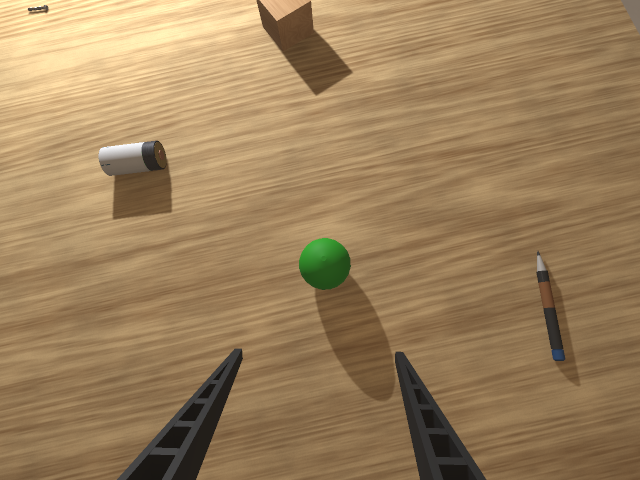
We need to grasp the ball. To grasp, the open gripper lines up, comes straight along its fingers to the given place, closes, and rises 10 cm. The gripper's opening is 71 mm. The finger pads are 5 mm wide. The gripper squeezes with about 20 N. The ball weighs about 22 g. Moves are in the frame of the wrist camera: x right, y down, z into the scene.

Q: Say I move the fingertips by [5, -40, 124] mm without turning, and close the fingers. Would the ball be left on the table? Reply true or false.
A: false

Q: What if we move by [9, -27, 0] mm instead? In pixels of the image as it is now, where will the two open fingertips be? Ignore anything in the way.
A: [260, 296] and [413, 297]

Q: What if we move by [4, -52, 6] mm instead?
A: [253, 243] and [401, 243]
